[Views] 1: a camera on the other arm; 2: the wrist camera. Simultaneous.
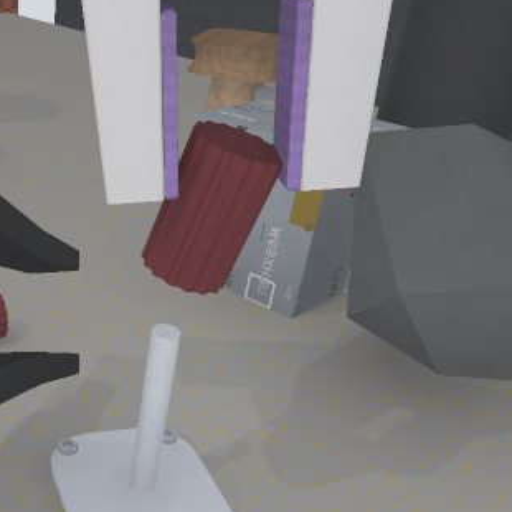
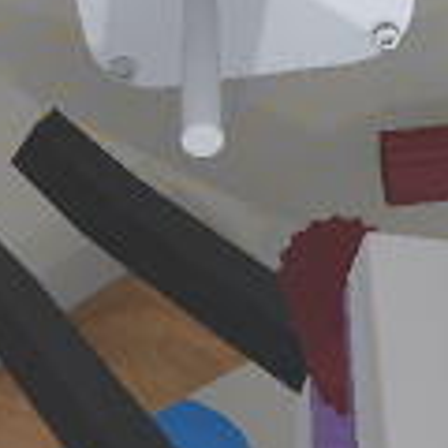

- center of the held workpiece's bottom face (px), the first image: (182, 269)
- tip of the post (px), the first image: (166, 331)
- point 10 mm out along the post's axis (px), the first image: (173, 285)
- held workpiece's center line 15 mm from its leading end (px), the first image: (220, 185)
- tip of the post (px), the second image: (202, 140)
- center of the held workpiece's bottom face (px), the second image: (333, 264)
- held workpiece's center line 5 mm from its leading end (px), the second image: (342, 286)
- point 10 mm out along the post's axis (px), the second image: (204, 189)
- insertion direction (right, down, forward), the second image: [-0.13, -0.65, 0.75]
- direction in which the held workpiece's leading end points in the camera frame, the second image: [-0.24, -0.46, 0.86]
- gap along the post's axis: 20.7 mm
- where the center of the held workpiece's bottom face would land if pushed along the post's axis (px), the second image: (316, 159)
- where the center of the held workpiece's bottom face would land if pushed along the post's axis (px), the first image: (165, 375)

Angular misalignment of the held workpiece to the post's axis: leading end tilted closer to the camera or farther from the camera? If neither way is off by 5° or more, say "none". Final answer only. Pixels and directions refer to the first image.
none

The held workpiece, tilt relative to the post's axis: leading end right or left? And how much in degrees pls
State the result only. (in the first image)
13.8° left

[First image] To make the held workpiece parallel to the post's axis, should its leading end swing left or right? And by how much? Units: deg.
13.8° right

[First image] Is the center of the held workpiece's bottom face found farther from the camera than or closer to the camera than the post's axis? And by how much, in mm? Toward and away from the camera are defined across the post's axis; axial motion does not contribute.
16.2 mm closer

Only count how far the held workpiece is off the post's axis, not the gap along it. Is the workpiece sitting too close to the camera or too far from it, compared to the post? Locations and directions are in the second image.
Too far

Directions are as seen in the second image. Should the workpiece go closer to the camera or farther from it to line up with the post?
Closer

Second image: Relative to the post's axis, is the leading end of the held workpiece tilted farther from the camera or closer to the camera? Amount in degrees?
12.1° farther

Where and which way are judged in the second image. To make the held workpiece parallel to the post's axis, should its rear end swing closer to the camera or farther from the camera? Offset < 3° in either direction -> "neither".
farther
